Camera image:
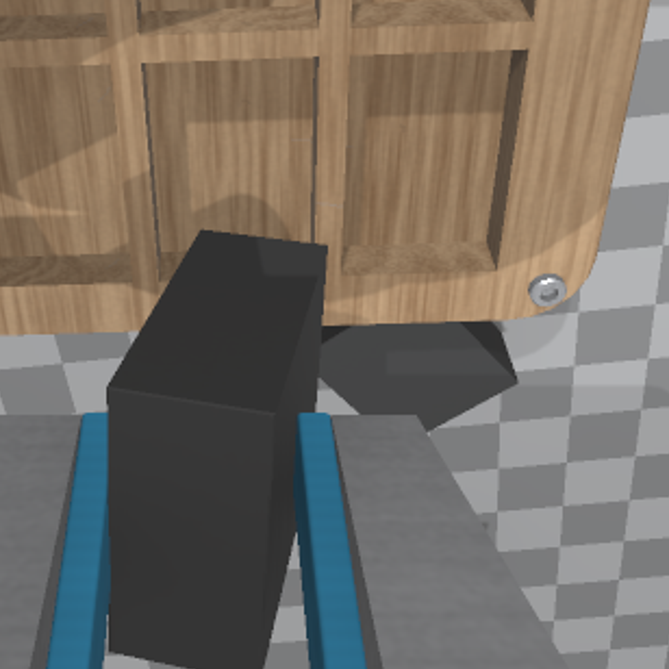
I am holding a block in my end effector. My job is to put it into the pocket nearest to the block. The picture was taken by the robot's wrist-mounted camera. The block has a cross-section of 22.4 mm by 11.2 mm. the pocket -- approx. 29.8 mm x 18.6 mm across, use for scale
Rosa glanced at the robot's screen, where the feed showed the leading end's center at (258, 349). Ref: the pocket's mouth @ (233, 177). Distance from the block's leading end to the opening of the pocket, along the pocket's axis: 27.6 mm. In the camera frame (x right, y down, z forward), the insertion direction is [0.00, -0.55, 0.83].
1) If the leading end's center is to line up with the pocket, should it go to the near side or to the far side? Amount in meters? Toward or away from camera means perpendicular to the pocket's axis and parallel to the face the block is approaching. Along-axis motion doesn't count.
0.000 m
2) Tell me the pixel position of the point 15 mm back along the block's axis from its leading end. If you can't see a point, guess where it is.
(221, 446)
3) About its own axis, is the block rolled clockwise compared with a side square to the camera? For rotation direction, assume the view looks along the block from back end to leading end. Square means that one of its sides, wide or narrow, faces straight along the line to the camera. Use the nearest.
no
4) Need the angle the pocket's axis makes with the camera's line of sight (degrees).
34.8
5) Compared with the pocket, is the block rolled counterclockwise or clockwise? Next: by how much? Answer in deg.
2.2° clockwise
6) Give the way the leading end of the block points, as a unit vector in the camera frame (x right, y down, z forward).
[0.23, -0.33, 0.91]
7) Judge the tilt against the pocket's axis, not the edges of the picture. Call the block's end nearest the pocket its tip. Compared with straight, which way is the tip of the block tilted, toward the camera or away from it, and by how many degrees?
Away from the camera, 14.3°
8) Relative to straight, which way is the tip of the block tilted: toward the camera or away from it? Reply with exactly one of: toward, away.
away
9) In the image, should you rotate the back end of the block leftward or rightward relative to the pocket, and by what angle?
Rightward, 12.8°
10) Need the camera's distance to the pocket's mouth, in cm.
11.9 cm
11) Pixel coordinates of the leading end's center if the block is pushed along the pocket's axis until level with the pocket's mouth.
(247, 175)
